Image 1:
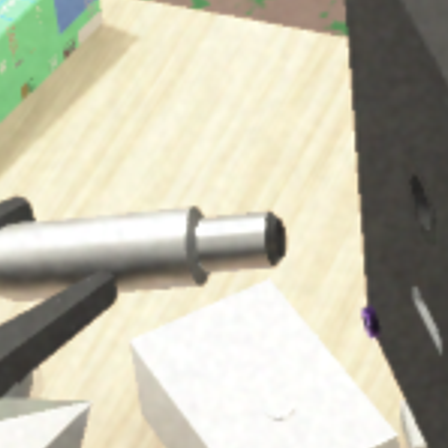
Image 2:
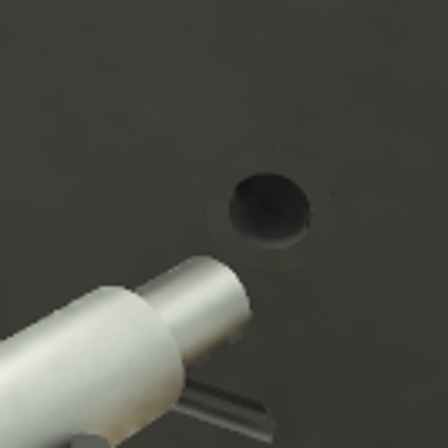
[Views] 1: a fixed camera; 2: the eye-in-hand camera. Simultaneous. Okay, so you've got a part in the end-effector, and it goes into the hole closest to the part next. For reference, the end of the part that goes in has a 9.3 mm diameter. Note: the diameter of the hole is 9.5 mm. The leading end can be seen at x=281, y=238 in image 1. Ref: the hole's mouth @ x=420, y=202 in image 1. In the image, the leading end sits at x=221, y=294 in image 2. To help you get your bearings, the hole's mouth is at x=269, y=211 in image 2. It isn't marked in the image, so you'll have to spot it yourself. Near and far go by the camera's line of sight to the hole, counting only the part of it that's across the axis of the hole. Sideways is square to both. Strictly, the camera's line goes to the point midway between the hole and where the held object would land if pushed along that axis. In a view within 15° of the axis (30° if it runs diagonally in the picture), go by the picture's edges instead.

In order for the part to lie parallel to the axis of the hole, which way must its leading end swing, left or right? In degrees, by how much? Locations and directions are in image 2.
left, 23°
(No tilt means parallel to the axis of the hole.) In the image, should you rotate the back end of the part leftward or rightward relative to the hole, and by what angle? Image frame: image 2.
Rightward, 23°
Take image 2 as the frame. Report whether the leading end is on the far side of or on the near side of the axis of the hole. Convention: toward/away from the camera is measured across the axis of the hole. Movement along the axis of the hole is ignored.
far side
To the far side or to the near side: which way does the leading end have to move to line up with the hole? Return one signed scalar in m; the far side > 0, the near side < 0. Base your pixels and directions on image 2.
-0.0011
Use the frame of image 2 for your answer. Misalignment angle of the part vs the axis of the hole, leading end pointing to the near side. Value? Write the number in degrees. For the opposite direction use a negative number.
+16
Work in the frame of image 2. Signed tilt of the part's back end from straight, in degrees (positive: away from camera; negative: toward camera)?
+16°
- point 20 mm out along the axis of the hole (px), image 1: x=302, y=233
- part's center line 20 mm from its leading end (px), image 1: x=163, y=249
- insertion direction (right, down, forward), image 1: [0.95, -0.24, 0.21]
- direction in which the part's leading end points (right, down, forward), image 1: [0.96, -0.10, -0.25]
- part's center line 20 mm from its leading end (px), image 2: x=86, y=377
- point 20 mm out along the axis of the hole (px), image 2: x=239, y=276
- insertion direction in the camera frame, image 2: [0.34, -0.24, 0.91]
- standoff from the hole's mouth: 0.0234 m
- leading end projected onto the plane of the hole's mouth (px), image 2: x=258, y=216
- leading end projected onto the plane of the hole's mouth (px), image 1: x=419, y=202
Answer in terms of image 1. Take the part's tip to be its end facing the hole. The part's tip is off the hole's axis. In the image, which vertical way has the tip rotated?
Down
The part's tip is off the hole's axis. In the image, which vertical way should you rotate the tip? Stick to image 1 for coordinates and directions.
Up
